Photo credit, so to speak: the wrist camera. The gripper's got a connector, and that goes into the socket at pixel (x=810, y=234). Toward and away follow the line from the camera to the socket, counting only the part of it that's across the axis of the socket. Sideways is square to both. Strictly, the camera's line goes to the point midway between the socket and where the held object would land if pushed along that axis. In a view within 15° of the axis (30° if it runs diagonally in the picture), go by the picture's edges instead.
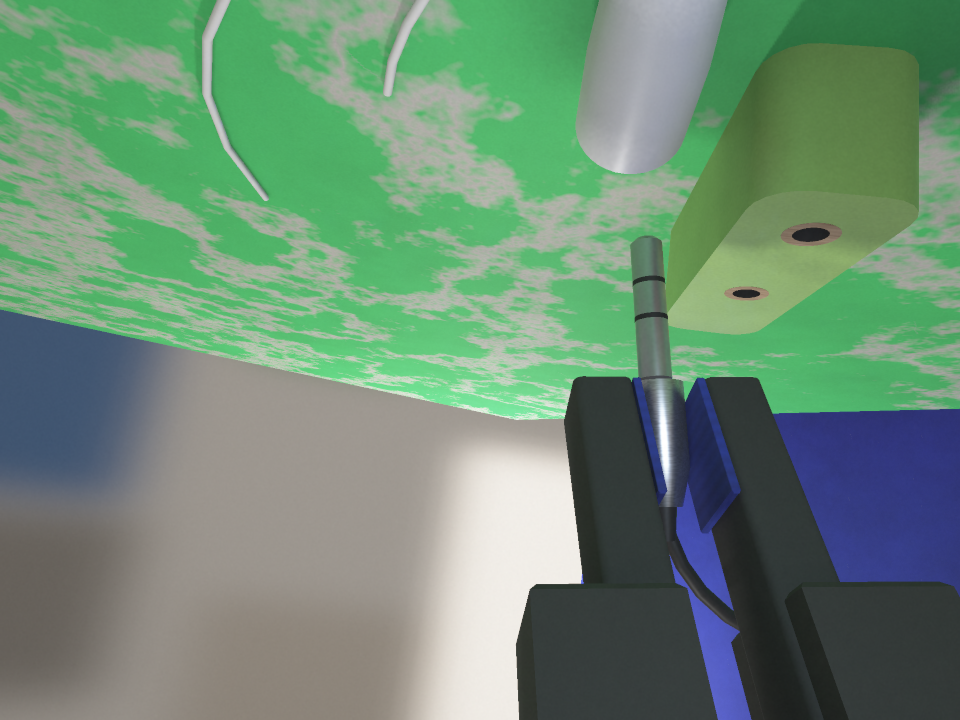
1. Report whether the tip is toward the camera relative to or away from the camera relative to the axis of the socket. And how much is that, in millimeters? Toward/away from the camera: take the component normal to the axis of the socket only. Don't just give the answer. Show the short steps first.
Tip at (645, 240), socket at (810, 234)
Gap along the axis ≈ 7.9 mm
Pushed straight in, it lands at (649, 204)
Its miss has a component of 33.7 px toward the camera
Scale that way ≈ 2.18 px/mm
Offset = 33.7 / 2.18 = 15.5 mm
So: 15.5 mm toward
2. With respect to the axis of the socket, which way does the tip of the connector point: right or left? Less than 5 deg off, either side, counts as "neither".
left
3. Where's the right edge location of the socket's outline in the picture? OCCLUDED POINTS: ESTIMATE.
(829, 234)
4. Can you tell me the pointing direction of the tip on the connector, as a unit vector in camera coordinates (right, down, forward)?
[0.00, -0.97, 0.23]
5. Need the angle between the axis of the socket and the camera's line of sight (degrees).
65
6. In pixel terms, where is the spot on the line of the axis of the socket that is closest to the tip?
(809, 269)
